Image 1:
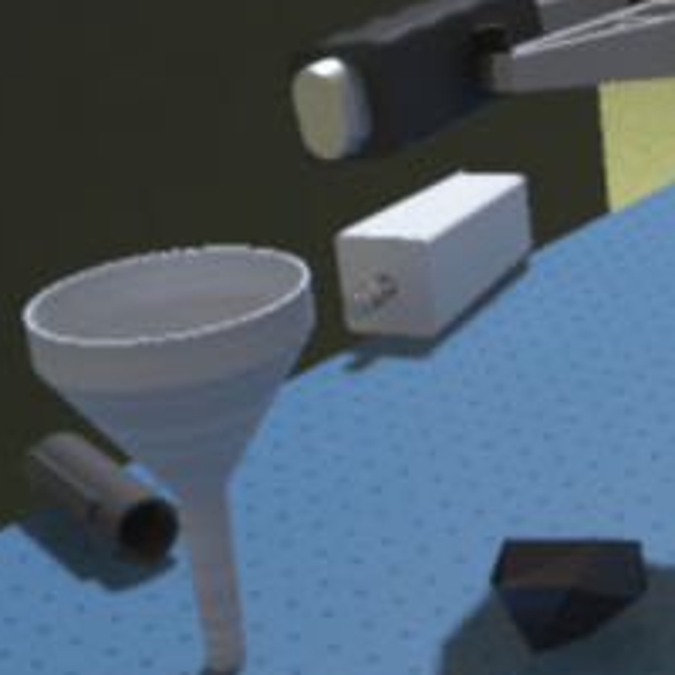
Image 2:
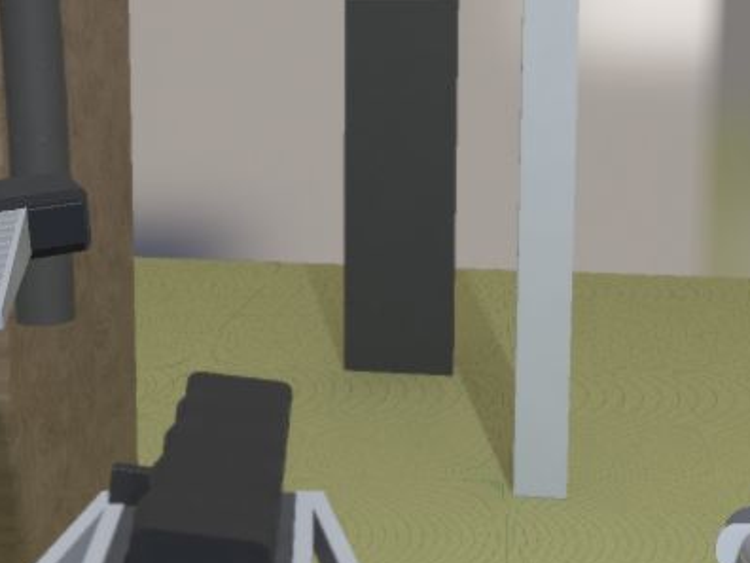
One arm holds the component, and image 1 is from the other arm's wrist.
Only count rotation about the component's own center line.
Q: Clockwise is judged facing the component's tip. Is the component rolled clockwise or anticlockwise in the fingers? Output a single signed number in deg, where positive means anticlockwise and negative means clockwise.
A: 7

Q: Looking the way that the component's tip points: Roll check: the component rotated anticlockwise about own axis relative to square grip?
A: No

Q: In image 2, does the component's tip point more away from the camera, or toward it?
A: Away
